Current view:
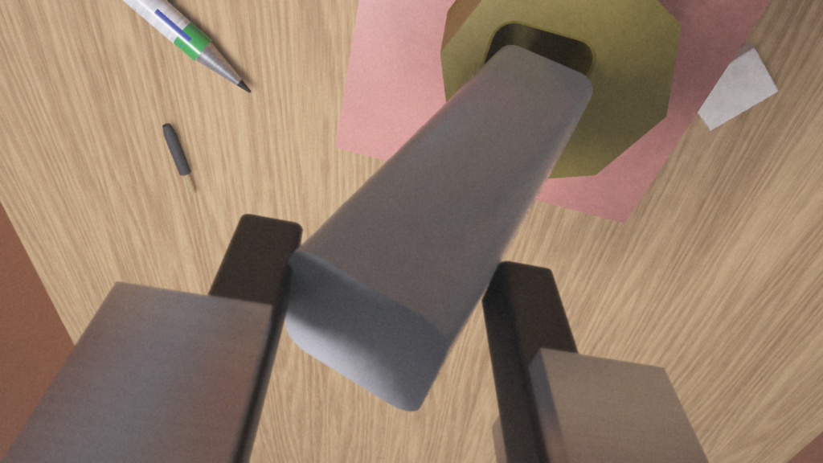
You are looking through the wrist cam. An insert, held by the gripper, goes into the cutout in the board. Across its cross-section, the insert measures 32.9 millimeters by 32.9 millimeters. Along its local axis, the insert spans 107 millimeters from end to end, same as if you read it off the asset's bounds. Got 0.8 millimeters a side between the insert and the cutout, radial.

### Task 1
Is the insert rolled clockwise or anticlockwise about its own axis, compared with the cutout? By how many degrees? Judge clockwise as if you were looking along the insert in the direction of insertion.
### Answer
0 deg
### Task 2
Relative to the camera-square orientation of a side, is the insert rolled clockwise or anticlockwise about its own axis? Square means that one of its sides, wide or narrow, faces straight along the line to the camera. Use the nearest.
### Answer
Anticlockwise
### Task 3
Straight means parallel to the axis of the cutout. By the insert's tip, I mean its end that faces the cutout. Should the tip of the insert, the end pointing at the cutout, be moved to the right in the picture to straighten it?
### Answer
No
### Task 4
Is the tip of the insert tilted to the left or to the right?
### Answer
The tip is tilted to the right.
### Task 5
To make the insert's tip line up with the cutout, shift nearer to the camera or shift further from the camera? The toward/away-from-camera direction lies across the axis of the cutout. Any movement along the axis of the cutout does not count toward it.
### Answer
Nearer
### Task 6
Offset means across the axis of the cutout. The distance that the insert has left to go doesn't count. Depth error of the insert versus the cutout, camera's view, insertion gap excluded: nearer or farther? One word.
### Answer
farther
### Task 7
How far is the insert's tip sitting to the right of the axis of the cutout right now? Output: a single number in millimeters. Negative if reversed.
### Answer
-1
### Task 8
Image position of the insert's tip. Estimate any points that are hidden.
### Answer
(529, 105)
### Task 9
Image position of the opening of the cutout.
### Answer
(530, 82)
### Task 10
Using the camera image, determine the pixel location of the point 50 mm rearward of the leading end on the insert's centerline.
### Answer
(472, 182)
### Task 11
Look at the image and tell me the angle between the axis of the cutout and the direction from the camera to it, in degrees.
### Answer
23 deg
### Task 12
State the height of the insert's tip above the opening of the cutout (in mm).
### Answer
12 mm
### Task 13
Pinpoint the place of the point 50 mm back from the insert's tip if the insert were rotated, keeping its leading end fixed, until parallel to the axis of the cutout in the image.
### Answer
(544, 189)
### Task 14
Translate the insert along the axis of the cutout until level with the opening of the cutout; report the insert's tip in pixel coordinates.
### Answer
(527, 89)
